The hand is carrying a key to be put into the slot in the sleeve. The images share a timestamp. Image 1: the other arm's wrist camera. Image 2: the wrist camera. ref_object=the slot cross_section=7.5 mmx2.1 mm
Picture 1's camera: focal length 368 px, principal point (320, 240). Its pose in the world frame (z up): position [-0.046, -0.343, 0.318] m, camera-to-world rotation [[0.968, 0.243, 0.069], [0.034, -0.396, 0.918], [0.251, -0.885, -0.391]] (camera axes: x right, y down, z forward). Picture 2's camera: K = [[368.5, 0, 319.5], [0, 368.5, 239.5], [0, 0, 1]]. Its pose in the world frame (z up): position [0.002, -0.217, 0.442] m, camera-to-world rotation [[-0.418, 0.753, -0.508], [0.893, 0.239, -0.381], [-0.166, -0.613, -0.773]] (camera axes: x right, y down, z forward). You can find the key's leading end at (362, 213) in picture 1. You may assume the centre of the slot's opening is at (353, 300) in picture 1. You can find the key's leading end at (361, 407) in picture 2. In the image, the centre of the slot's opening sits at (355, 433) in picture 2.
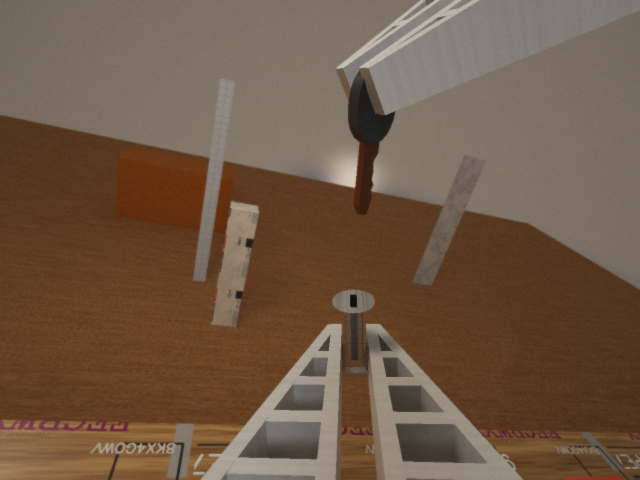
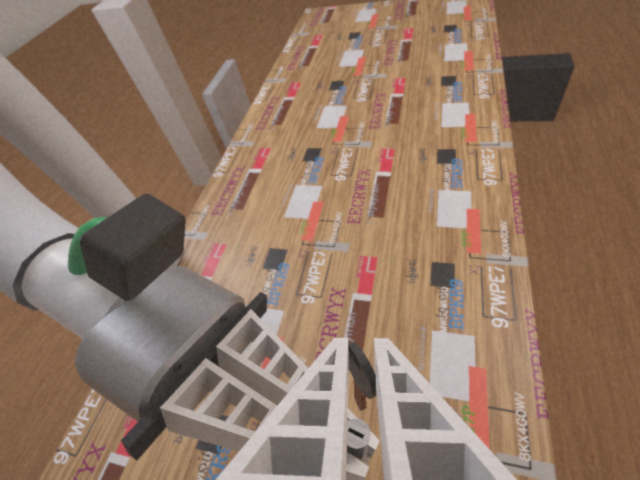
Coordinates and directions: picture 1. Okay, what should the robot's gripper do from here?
Tilt the key's rear end 6° left, pivoting on its tip. Turn it 35° counterclockwise, as seen from its rear end. Move the key 2.8 mm left and 2.8 mm toward the camera. Then slide it straight in.
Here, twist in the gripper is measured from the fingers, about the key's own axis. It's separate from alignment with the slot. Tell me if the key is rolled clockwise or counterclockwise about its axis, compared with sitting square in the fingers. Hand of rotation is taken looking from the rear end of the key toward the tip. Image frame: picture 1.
Counterclockwise
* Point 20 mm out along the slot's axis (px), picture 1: (352, 241)
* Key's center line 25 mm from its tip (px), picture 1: (371, 122)
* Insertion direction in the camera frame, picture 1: [0.05, 0.92, 0.39]
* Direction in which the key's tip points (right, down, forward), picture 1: [-0.06, 0.92, 0.39]
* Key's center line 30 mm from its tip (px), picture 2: (360, 368)
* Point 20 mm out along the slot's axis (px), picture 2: (357, 408)
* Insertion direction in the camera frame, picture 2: [0.03, 0.81, 0.58]
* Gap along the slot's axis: 27.4 mm
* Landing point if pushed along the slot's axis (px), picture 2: (359, 441)
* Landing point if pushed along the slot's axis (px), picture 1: (362, 296)
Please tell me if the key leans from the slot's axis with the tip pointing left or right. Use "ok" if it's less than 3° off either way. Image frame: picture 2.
ok
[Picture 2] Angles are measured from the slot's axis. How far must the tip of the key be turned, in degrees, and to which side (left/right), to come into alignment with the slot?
2 degrees, left
